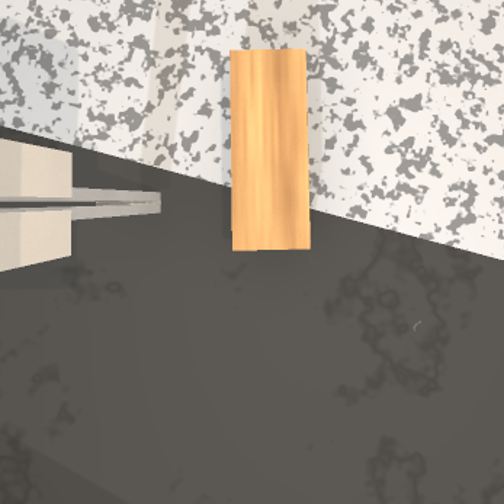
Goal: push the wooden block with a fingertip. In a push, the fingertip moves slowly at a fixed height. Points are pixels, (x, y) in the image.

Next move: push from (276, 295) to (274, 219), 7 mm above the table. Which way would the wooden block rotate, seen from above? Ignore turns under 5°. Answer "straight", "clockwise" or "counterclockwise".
straight
